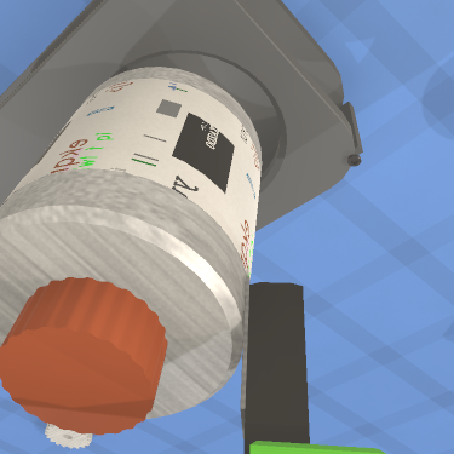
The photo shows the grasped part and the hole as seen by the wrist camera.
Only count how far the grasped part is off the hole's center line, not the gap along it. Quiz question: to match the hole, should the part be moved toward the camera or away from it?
Away from it
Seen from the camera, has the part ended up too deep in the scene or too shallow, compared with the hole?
Too shallow
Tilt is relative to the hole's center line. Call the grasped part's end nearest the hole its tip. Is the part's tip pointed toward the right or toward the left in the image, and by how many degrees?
Toward the right, 4°
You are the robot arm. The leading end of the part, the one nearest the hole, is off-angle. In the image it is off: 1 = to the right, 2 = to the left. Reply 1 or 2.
1
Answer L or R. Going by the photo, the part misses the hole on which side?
L
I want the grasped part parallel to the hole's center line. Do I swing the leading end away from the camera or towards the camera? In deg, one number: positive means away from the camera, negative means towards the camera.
-6
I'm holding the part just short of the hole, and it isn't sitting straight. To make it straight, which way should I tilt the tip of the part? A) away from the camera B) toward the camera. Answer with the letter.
B
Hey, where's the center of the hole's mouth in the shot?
(187, 141)
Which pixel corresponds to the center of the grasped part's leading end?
(166, 155)
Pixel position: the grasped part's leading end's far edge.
(150, 222)
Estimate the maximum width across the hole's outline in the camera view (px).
185 px
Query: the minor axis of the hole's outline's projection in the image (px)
151 px
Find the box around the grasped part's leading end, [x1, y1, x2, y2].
[81, 71, 255, 226]
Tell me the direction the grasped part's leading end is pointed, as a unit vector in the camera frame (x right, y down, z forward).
[0.14, -0.52, 0.84]
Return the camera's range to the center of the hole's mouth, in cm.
17.8 cm
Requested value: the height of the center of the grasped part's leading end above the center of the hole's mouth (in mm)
12.5 mm
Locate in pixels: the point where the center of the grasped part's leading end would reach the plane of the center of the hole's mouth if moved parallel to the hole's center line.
(172, 132)
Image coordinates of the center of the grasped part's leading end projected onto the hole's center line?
(182, 164)
